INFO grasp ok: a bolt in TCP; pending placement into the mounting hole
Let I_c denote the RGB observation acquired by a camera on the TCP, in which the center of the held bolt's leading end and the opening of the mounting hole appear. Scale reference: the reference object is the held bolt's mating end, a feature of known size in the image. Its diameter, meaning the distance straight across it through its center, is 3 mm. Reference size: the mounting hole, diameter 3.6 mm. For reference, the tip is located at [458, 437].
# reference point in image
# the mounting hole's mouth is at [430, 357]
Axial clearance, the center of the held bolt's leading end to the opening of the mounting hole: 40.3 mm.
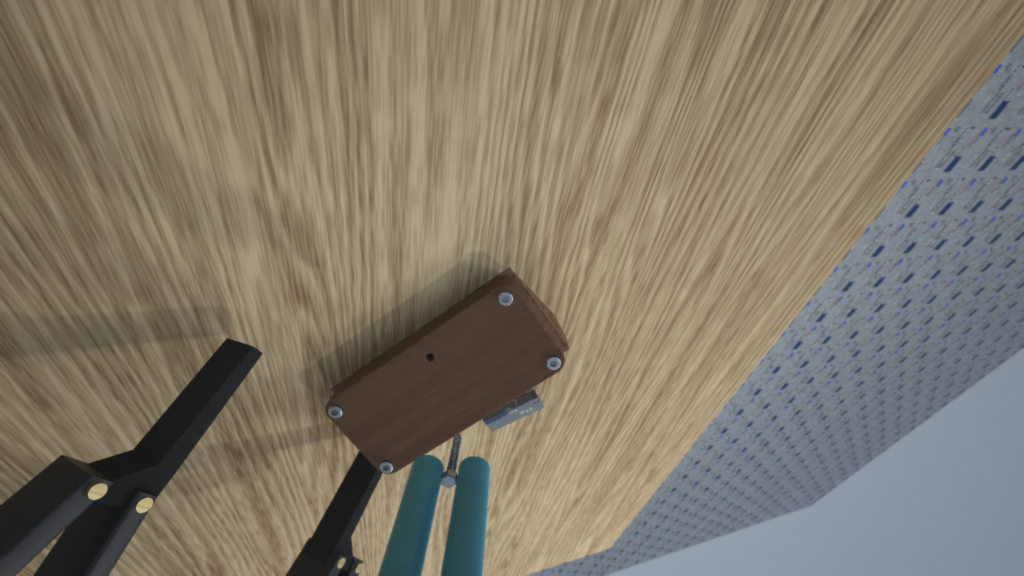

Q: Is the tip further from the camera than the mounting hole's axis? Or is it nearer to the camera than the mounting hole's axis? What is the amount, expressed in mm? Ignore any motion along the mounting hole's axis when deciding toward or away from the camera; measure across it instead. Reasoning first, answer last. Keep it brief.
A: Tip at [458, 437], mounting hole at [430, 357]
Gap along the axis ≈ 40.3 mm
Pushed straight in, it lands at [468, 381]
Its miss has a component of 13.5 px further from the camera
Scale that way ≈ 2.09 px/mm
Offset = 13.5 / 2.09 = 6.5 mm
So: 6.5 mm further
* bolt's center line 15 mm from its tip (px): [452, 464]
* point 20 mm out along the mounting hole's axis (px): [421, 380]
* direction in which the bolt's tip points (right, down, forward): [0.02, -0.29, 0.96]
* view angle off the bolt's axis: 35°
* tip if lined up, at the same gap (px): [410, 408]
